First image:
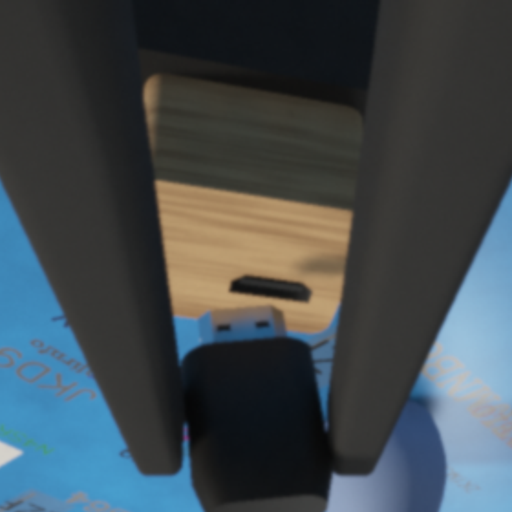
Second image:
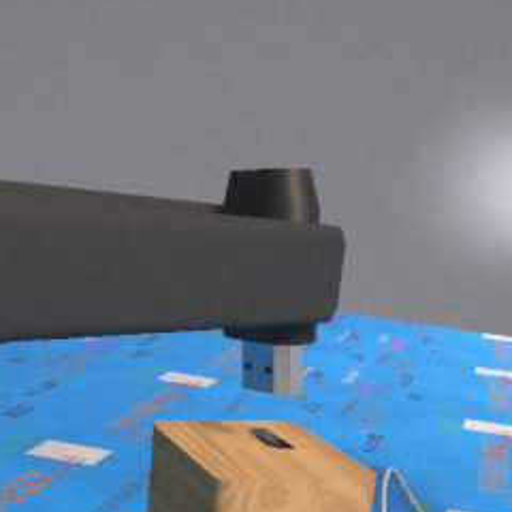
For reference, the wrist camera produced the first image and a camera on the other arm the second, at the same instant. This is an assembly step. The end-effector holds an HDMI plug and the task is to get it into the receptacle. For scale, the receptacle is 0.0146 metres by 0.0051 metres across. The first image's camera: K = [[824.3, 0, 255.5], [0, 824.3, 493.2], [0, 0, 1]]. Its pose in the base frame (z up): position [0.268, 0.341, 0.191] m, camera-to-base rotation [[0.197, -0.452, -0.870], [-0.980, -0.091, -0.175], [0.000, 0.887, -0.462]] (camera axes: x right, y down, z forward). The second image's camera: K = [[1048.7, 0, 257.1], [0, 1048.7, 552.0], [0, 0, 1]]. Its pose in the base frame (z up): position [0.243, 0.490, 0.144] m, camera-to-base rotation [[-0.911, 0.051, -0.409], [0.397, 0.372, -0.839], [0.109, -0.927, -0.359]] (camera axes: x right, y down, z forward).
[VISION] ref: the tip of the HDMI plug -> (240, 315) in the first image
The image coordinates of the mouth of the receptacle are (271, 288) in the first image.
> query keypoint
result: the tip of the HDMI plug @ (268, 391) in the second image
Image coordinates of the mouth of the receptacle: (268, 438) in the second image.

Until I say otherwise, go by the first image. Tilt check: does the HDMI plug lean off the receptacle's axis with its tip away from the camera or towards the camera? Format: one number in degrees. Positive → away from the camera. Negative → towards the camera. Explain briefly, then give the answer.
Tip at (240, 315)
30 mm back along its center line: (261, 471)
If it were straight, that would be at (238, 477)
The difference has a component of 4.5 px towards the camera
At about 3.31 px/mm, that's 4.5 / 3.31 = 1.4 mm
Its back end leans asin(1.4 / 30) = 3° that way, so its tip points away from the camera
Final answer: 3

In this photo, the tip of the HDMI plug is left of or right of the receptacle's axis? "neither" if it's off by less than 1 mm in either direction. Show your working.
Tip at (240, 315), receptacle at (271, 288)
Gap along the axis ≈ 10.5 mm
Pushed straight in, it lands at (241, 266)
Its miss has a component of 30.7 px left
Scale that way ≈ 5.81 px/mm
Offset = 30.7 / 5.81 = 5.3 mm
Final answer: left

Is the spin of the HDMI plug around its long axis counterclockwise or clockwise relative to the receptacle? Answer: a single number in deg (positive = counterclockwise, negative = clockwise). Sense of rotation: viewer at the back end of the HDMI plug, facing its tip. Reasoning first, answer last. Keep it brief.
Across its tip, its midline runs from (197, 319) to (282, 311)
Matched to the receptacle, that would run from (197, 313) to (281, 317)
So it's rolled about 11° counterclockwise
Final answer: 11

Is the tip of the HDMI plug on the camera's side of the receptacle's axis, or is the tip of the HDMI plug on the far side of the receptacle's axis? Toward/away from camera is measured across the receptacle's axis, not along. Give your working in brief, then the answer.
The first image: tip at (240, 315), receptacle at (271, 288)
The second image: tip at (268, 391), receptacle at (268, 438)
Let g be the gap along the axis, d the offset away from the first image's camera, and s the offset to the right in the first image
s ≈ -5.3 mm
In the first image it looks 4.2 mm out along the axis: 0.75 g + 0.66 d + 0.02 s = 4.2
In the second image it looks -1.1 mm across the axis (right is positive): 0.8 d - 0.61 s = -1.1
Solving: g = 10.5 mm, d = -5.4 mm
Final answer: camera's side

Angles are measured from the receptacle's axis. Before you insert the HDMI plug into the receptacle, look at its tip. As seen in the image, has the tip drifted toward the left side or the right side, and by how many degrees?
The left side, 7 degrees

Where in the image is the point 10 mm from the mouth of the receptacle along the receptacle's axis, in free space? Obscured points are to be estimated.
(272, 334)

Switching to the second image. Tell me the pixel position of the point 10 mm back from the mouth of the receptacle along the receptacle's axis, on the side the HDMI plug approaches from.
(274, 386)

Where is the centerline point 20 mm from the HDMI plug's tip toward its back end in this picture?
(269, 275)

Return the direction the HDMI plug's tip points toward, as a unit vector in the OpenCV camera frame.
[-0.01, 0.95, 0.30]

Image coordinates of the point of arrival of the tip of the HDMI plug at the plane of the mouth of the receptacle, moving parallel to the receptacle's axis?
(261, 447)

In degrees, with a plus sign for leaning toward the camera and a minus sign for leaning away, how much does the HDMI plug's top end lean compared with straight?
-4°

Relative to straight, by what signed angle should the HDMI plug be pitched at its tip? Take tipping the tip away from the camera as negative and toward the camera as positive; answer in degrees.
-4°
